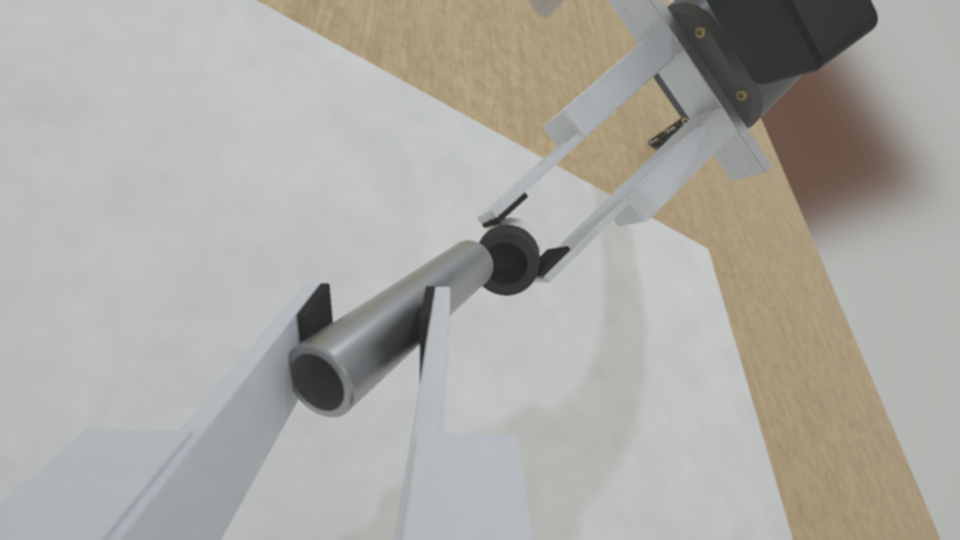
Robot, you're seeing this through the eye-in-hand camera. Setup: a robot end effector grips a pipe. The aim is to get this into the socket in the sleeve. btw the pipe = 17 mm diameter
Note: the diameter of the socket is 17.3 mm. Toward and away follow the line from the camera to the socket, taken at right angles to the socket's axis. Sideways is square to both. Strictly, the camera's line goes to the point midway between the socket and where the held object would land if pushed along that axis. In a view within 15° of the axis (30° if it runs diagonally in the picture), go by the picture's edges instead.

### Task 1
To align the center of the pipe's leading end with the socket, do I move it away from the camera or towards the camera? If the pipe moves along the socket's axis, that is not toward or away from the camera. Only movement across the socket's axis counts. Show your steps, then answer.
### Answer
Leading end at (470, 263), socket at (504, 264)
Gap along the axis ≈ 17.5 mm
Pushed straight in, it lands at (478, 248)
Its miss has a component of 5.3 px towards the camera
Scale that way ≈ 2.43 px/mm
Offset = 5.3 / 2.43 = 2.2 mm
So: Away

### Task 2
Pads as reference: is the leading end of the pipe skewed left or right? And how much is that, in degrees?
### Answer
Right, 24°

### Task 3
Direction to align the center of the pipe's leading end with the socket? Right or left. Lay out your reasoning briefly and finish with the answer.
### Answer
Leading end at (470, 263), socket at (504, 264)
Gap along the axis ≈ 17.5 mm
Pushed straight in, it lands at (478, 248)
Its miss has a component of 30.6 px left
Scale that way ≈ 2.59 px/mm
Offset = 30.6 / 2.59 = 11.8 mm
So: Right

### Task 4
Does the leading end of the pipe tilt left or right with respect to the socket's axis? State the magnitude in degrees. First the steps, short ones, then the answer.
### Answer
Leading end at (470, 263)
50 mm back along its center line: (391, 324)
If it were straight, that would be at (434, 332)
The difference has a component of 42.9 px left
At about 4.01 px/mm, that's 42.9 / 4.01 = 10.7 mm
Its rear end leans asin(10.7 / 50) = 12° that way, so its leading end points right
So: Right, 12°

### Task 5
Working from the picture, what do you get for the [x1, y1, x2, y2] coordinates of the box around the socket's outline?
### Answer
[482, 243, 527, 285]

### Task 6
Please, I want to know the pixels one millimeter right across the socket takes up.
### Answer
2.6

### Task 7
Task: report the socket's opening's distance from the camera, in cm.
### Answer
17.4 cm

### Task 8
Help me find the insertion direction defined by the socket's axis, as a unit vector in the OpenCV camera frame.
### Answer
[0.16, -0.35, 0.92]

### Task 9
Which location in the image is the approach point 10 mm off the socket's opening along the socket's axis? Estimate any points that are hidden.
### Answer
(501, 274)

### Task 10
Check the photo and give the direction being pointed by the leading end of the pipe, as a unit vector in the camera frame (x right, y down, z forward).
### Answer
[0.38, -0.32, 0.87]

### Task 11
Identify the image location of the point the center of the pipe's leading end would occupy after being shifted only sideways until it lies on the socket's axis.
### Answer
(499, 282)
